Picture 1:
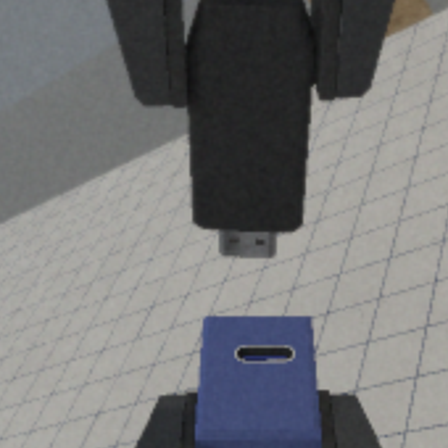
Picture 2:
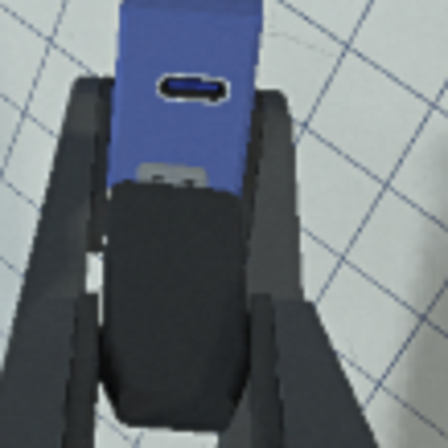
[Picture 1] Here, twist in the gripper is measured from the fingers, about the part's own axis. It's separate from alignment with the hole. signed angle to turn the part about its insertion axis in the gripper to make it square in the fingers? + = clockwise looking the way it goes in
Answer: -7°
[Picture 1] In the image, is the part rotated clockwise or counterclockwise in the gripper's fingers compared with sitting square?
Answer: clockwise
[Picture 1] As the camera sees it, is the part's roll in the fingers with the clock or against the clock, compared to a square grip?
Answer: with the clock
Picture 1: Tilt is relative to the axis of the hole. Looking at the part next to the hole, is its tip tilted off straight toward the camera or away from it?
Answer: Its tip is tilted off away from the camera.
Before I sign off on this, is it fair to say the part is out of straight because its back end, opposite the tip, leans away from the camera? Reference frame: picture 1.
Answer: No
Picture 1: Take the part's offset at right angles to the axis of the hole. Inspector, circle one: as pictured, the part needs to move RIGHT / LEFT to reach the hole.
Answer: Right
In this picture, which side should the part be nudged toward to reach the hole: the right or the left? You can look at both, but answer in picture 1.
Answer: It should be nudged toward the right.
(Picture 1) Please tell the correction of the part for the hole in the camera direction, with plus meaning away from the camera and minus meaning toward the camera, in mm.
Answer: +0.9 mm
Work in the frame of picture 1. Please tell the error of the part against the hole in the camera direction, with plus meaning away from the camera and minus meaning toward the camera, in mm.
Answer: -0.9 mm
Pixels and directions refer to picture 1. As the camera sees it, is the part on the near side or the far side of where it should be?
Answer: the near side
